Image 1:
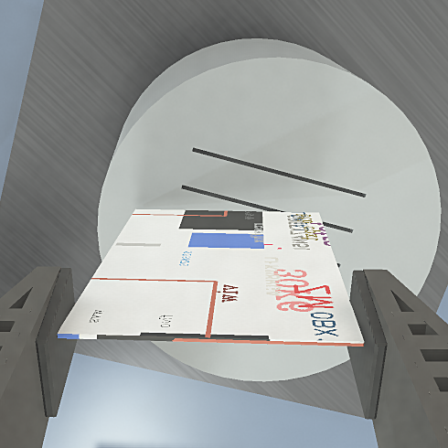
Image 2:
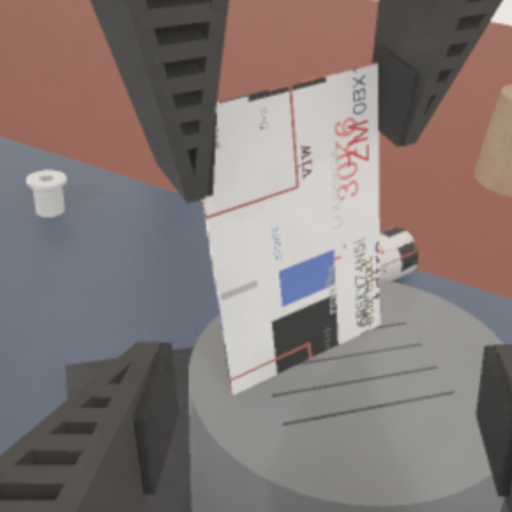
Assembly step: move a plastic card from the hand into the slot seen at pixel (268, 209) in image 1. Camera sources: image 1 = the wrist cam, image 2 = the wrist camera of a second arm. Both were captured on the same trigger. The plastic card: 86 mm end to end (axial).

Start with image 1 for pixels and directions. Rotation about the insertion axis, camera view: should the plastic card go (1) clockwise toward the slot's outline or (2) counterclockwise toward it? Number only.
1
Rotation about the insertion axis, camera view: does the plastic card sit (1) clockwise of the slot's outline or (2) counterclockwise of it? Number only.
2
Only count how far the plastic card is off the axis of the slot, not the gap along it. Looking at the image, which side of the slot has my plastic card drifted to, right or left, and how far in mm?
Left, 12.2 mm
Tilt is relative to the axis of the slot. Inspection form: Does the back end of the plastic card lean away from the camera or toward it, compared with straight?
The back end leans 6° toward the camera.
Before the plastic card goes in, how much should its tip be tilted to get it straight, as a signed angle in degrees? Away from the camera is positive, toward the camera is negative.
-6°
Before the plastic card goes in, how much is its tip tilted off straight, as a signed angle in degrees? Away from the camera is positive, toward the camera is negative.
+6°
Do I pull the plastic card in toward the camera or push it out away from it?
Push it out away from the camera, 4.3 mm.
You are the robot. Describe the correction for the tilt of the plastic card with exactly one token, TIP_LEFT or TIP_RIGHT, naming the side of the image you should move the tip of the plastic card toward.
TIP_LEFT
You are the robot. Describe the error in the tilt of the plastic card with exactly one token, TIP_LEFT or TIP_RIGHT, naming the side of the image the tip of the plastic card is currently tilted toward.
TIP_RIGHT
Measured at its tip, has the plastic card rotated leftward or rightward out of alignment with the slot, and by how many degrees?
Rightward, 4°
